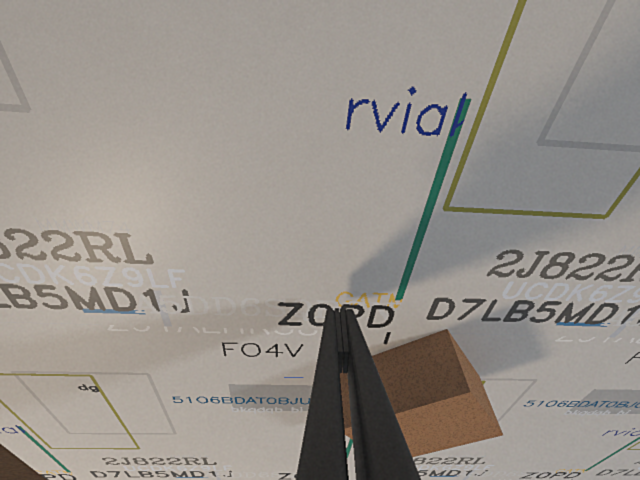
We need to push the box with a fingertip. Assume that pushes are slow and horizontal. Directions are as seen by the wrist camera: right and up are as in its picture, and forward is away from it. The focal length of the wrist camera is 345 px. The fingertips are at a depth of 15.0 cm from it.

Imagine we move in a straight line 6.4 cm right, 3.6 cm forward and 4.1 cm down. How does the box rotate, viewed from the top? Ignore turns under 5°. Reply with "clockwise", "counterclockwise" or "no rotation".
clockwise

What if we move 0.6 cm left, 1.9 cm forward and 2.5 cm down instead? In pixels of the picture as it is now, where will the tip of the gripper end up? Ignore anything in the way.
(325, 360)

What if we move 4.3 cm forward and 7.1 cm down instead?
(334, 427)
